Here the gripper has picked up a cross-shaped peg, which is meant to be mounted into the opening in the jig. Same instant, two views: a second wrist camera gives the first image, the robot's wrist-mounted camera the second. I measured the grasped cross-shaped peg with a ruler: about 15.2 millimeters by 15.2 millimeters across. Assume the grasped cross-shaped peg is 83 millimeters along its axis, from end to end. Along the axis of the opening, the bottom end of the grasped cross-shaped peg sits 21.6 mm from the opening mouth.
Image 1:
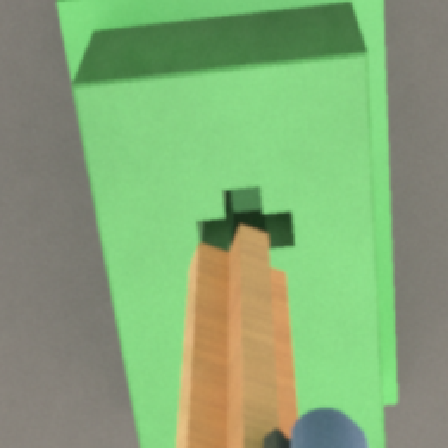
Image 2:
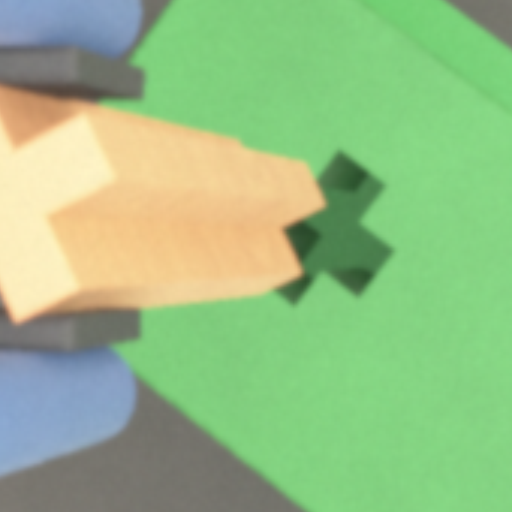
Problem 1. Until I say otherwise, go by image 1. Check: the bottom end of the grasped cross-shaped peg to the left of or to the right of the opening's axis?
Left
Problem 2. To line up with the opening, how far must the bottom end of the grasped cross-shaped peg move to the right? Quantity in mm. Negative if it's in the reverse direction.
1.5
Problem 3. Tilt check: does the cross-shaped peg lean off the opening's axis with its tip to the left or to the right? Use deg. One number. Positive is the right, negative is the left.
0
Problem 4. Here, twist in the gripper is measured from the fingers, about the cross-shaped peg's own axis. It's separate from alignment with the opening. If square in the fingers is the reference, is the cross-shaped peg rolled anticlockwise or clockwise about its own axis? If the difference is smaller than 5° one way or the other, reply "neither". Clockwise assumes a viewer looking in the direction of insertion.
Anticlockwise
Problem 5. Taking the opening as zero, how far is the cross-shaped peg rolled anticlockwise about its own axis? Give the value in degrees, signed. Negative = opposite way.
-27
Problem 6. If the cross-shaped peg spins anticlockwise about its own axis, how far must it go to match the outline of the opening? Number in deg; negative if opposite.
27
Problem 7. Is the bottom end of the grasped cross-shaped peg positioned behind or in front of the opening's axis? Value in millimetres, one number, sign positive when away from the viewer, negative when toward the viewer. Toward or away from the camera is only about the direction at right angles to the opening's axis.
-3.0
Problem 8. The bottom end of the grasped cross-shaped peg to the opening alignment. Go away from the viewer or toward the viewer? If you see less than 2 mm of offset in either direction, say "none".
Away
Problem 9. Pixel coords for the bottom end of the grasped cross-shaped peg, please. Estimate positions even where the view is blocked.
[237, 269]
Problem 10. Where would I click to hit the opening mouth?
[246, 233]
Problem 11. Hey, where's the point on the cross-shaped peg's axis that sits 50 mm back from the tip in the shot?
[238, 434]
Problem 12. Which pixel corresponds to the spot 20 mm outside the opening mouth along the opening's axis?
[246, 281]
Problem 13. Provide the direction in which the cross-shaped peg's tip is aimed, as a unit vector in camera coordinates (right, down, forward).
[-0.01, -0.58, 0.82]
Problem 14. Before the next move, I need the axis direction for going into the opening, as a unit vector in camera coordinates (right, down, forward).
[0.00, -0.58, 0.82]
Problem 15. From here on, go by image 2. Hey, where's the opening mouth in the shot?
[316, 228]
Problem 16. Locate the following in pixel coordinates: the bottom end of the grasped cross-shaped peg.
[250, 217]
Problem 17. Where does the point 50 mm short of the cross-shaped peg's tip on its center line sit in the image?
[126, 208]
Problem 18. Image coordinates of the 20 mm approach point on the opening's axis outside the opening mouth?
[283, 226]
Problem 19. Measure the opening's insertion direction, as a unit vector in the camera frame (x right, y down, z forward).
[0.27, -0.06, 0.96]
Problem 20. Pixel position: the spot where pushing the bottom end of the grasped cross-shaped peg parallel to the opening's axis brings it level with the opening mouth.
[289, 219]
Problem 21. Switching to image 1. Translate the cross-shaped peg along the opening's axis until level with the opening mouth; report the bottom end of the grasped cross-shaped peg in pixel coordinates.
[238, 218]
